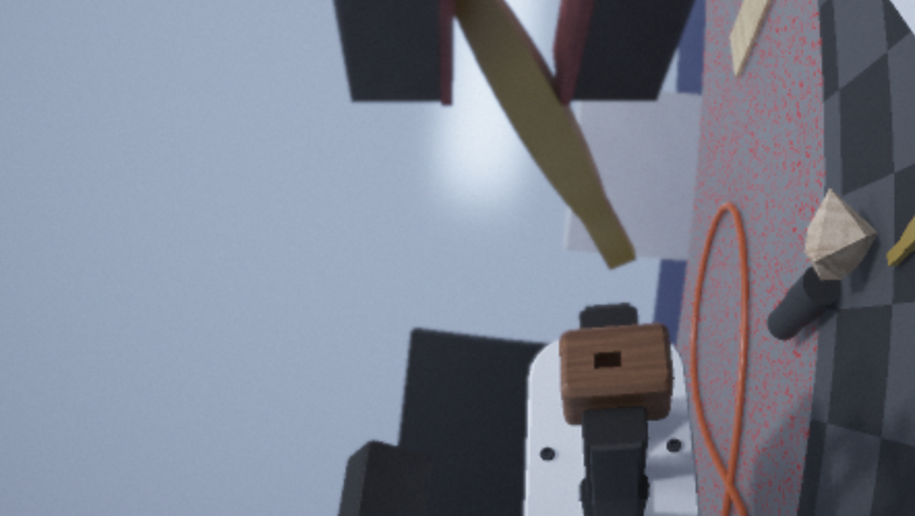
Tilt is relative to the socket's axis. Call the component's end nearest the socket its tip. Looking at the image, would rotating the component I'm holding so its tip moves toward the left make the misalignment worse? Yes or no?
No
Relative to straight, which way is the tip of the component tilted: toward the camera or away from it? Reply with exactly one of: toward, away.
toward
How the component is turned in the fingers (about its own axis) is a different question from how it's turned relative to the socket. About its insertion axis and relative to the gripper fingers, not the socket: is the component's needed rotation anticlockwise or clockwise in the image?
anticlockwise
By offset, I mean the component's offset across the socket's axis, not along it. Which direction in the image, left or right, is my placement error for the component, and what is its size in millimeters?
Right, 3.2 mm
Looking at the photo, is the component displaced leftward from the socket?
No
